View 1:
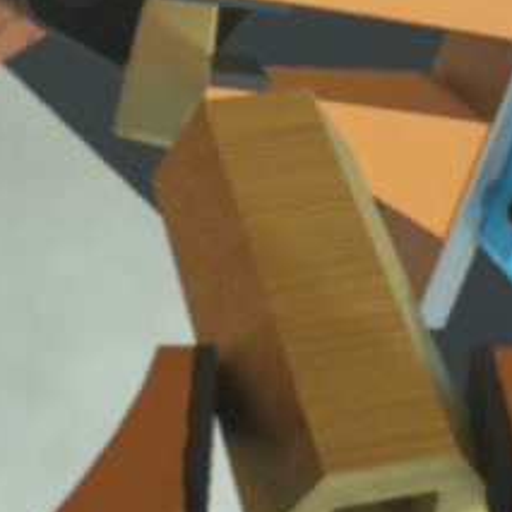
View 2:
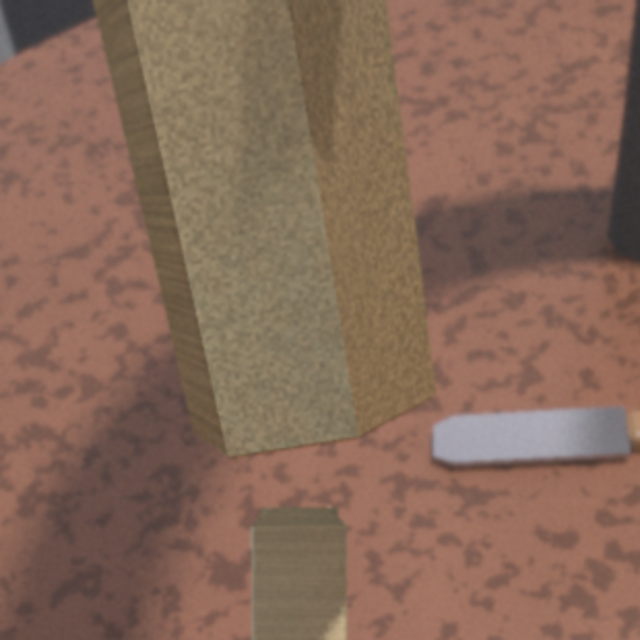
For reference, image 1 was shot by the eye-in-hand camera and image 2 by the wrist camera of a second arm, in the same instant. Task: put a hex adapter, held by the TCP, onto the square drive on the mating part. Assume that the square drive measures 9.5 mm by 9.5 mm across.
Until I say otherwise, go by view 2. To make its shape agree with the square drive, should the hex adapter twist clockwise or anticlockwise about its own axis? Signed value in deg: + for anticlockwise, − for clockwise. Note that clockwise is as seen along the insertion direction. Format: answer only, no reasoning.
-15
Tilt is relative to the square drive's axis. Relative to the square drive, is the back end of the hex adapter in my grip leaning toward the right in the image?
No
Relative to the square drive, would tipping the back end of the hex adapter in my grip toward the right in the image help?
Yes
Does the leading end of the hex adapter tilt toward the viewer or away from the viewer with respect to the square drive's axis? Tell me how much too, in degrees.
19° away
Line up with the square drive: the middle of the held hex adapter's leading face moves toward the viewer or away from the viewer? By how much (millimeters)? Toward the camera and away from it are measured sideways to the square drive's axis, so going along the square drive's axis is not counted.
11.0 mm away
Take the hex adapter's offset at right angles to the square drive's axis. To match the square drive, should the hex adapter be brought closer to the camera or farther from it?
Farther
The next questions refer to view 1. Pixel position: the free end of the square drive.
(159, 114)
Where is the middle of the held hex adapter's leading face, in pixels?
(252, 162)
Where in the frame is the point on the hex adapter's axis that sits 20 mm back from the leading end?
(296, 290)
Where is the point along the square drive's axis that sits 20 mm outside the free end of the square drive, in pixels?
(144, 192)
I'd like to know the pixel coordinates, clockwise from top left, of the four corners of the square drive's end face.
(133, 75), (199, 92), (184, 151), (119, 135)
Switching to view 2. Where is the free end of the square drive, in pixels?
(297, 507)
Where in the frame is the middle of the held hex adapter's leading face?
(311, 417)
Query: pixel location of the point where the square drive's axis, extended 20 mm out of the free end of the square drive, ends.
(296, 304)
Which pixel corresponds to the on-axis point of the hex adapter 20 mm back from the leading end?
(269, 183)
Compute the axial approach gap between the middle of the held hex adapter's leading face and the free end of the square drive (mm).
8.0
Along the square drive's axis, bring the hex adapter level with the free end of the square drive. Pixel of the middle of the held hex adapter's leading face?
(311, 505)
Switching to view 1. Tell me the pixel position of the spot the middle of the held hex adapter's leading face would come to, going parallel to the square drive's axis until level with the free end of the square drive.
(253, 132)
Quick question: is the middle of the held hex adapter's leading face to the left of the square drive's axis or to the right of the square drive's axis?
Right
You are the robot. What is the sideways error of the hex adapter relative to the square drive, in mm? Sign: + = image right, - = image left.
+11.1 mm
